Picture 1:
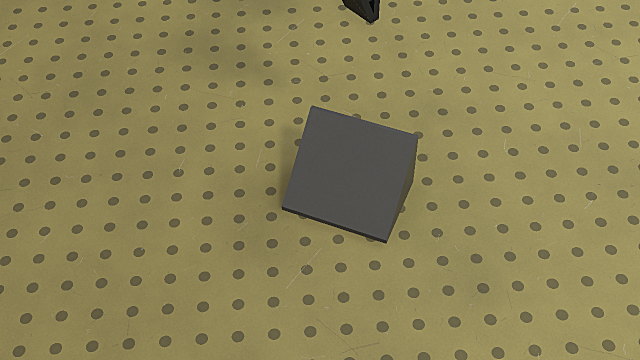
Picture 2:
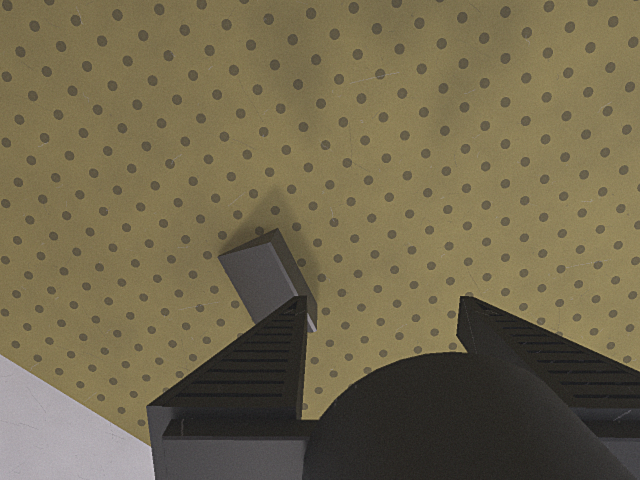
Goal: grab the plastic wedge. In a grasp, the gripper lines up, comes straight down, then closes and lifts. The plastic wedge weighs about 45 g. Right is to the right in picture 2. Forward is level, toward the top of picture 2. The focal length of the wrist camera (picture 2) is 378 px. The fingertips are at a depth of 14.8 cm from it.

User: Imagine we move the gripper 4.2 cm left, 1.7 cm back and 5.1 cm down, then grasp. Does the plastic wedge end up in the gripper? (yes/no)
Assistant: no

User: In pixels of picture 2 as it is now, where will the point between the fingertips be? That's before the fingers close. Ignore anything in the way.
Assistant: [287, 304]

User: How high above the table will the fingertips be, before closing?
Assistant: 4.3 cm

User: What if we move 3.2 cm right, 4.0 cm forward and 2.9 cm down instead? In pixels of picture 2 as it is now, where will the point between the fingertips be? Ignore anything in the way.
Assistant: [448, 204]

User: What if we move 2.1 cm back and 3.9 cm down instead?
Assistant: [368, 320]

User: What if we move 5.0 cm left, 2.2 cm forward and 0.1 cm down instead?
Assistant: [253, 261]

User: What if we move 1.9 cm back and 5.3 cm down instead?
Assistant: [365, 305]

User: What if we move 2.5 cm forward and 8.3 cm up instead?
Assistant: [468, 395]

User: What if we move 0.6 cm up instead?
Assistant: [385, 322]

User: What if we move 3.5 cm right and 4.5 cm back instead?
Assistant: [462, 414]
